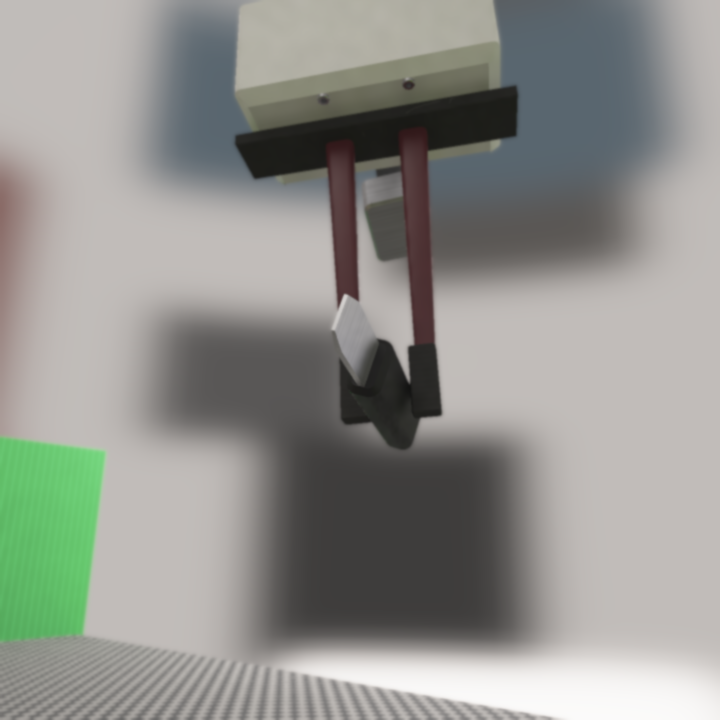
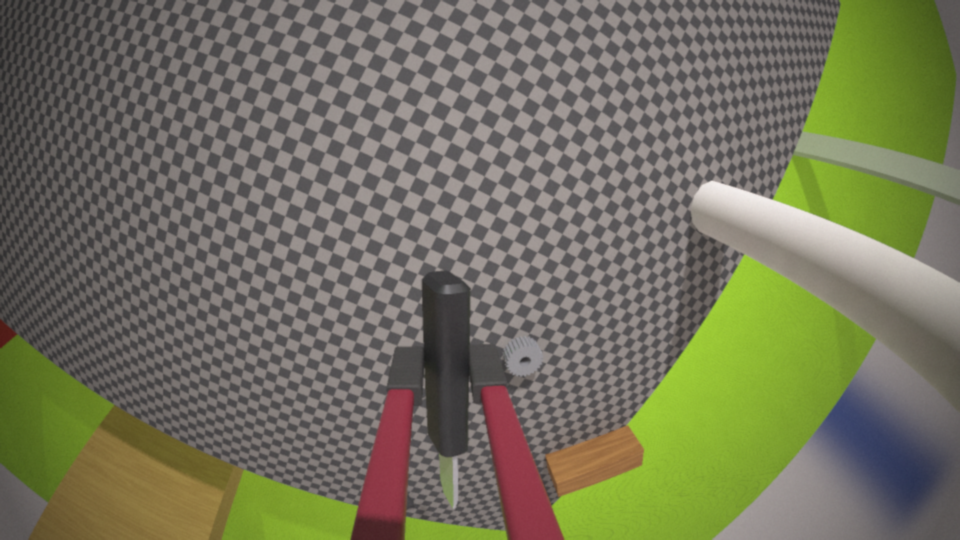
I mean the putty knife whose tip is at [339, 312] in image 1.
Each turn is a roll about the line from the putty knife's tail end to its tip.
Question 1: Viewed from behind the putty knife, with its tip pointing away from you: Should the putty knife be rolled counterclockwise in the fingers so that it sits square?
no
